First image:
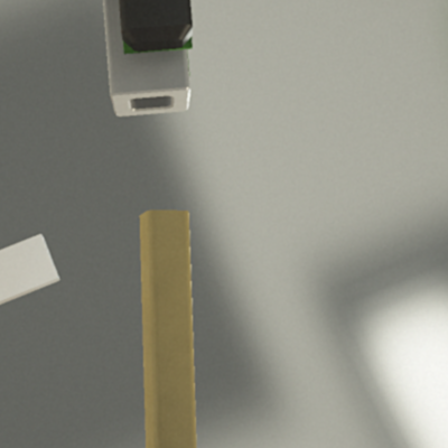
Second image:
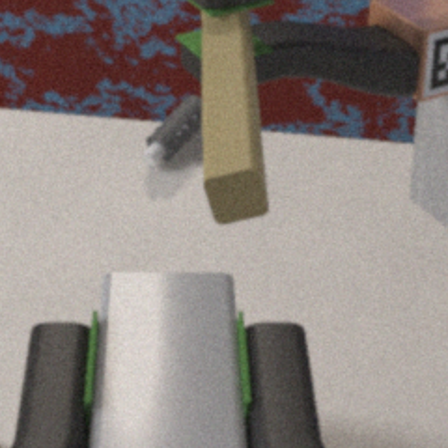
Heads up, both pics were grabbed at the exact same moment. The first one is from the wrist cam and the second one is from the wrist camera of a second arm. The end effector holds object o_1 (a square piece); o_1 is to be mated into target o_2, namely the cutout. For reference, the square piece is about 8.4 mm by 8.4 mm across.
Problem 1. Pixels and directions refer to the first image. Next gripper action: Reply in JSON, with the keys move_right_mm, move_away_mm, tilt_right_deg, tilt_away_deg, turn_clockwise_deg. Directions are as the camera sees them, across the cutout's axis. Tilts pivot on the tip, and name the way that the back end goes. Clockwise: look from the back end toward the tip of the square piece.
{"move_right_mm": -0.8, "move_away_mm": 10.0, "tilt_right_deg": 3, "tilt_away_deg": 1, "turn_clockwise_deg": -16}

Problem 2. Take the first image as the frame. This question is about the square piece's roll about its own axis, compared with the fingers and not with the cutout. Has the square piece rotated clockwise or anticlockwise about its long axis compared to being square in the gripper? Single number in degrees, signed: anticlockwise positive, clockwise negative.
-16

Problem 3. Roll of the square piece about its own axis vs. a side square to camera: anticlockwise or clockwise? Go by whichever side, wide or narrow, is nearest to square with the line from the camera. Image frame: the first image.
Clockwise
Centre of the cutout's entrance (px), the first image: (151, 103)
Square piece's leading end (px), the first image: (163, 213)
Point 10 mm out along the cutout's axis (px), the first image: (154, 149)
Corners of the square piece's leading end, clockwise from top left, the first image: (138, 216), (148, 209), (190, 210), (178, 217)
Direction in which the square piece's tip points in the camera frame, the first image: [-0.03, -1.00, 0.09]
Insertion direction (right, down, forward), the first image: [-0.08, -0.99, 0.07]
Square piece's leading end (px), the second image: (236, 197)
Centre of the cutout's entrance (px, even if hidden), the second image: (168, 321)
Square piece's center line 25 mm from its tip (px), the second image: (231, 112)
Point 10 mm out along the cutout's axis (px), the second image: (168, 269)
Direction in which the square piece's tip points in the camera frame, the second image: [-0.02, 0.38, -0.93]
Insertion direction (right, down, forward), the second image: [0.00, 0.42, -0.91]
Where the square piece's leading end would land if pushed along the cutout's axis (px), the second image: (246, 317)
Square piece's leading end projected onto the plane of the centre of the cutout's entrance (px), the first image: (153, 89)
